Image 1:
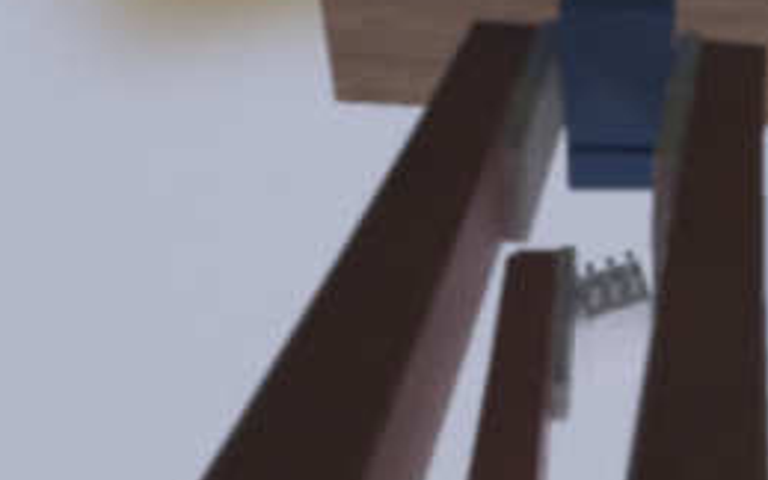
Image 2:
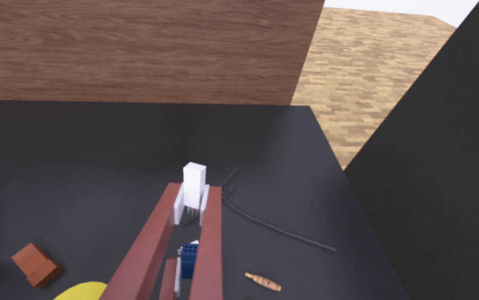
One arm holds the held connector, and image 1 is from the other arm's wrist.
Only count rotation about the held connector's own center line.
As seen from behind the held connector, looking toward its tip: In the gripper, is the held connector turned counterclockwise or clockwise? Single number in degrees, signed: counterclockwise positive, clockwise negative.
-17.8

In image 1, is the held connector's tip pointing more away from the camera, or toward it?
Toward
